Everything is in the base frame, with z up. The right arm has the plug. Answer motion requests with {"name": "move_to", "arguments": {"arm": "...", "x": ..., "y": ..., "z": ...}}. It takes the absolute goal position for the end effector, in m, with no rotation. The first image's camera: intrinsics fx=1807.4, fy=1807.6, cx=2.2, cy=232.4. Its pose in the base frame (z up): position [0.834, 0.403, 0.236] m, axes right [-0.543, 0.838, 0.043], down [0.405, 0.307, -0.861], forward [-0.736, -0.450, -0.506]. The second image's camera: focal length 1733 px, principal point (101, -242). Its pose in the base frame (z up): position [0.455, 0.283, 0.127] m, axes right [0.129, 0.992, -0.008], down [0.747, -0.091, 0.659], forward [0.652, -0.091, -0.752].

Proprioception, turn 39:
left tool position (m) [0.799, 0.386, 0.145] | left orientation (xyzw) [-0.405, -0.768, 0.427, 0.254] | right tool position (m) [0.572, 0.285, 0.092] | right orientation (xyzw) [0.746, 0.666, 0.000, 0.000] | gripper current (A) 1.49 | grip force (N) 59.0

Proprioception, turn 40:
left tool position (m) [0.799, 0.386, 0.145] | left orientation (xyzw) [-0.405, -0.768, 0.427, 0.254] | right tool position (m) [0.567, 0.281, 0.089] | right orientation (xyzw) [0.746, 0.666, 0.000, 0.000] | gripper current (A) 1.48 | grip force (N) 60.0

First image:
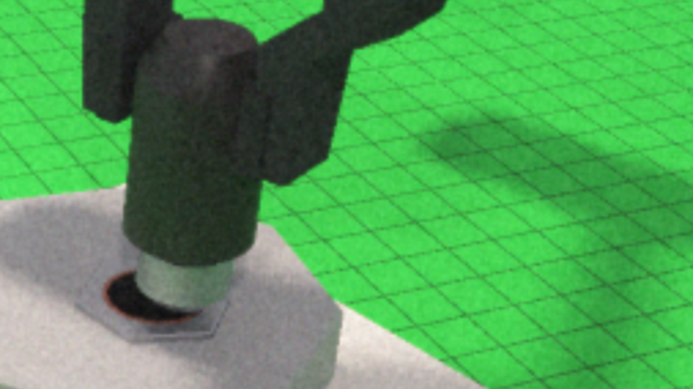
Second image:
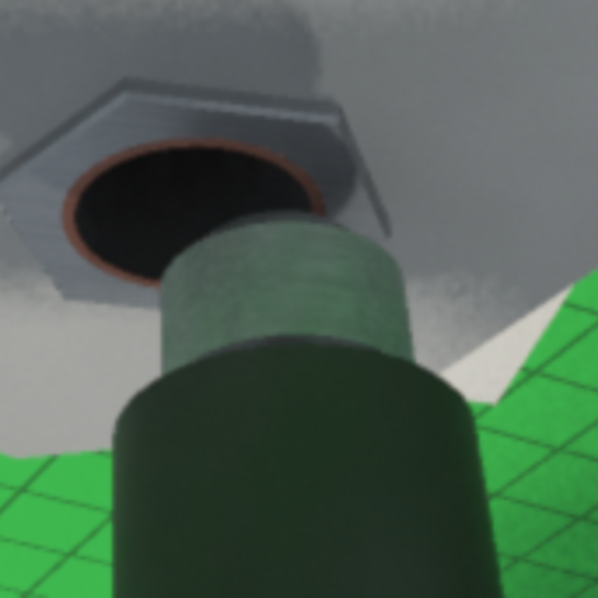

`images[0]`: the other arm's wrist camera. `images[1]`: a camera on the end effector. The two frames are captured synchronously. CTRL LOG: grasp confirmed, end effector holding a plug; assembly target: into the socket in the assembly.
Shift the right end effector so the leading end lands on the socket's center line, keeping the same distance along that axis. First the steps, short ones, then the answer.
Now at [0.567, 0.281, 0.089]
Move by [-0.001, -0.006, 0.000]
x: 0.567 - 0.001 = 0.566
y: 0.281 - 0.006 = 0.275
z: 0.089 + 0.000 = 0.089
Answer: {"name": "move_to", "arguments": {"arm": "right", "x": 0.566, "y": 0.275, "z": 0.089}}
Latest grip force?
60.0 N
